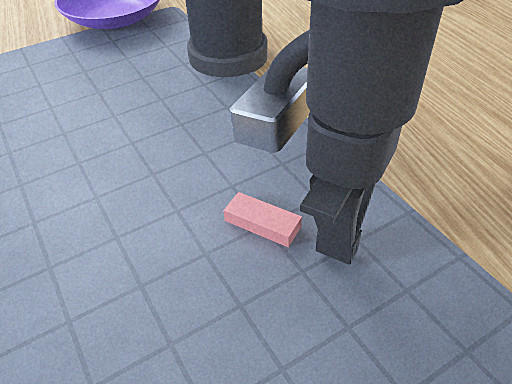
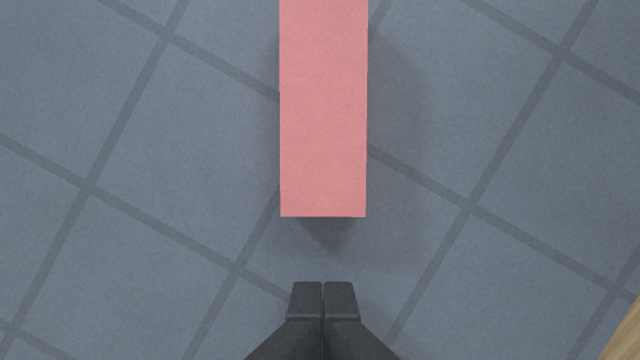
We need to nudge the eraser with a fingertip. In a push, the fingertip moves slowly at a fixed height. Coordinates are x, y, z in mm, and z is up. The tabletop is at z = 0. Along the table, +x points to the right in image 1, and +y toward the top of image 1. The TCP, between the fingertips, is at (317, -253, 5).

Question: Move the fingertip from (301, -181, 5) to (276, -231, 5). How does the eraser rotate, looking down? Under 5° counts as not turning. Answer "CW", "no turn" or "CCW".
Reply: CW
